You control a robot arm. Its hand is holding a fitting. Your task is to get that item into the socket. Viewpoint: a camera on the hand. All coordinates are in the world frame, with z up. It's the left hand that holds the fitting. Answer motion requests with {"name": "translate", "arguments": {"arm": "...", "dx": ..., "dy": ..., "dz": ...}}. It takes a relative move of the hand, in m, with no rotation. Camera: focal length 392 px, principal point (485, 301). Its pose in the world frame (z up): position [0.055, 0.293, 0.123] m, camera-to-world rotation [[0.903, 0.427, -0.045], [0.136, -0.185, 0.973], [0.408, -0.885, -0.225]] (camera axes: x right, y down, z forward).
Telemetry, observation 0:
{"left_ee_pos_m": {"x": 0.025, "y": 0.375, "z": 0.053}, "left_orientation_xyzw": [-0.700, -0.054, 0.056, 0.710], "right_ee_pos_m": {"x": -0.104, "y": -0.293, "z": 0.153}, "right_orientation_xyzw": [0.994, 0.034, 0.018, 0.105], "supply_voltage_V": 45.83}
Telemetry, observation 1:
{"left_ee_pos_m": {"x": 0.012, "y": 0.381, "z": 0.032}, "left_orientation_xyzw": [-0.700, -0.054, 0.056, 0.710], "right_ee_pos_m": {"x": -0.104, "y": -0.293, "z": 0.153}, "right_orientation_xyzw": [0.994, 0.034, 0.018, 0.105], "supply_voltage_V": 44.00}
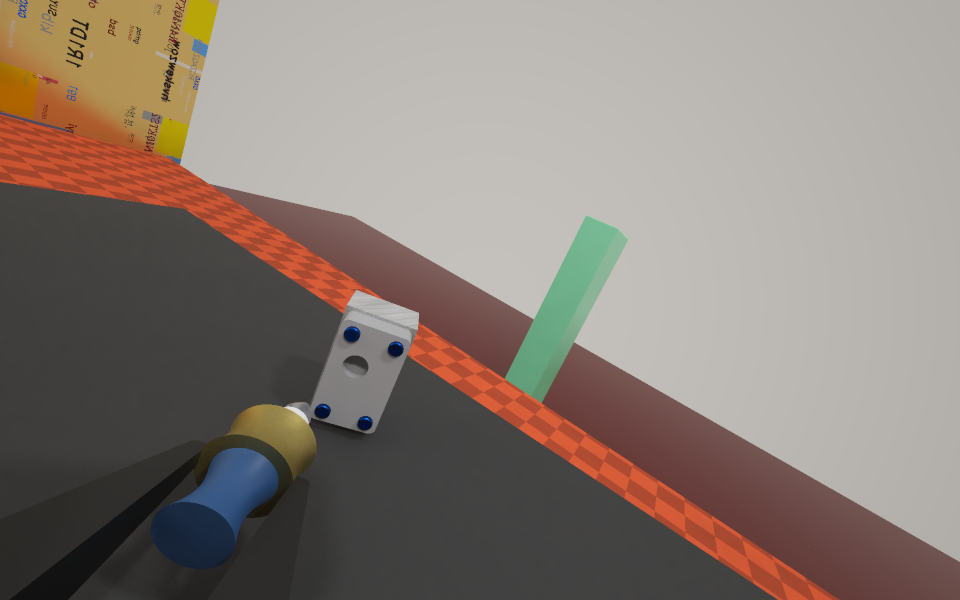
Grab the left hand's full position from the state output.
{"x": 0.012, "y": 0.381, "z": 0.032}
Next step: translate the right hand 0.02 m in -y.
{"name": "translate", "arguments": {"arm": "right", "dx": 0.000, "dy": -0.020, "dz": 0.000}}
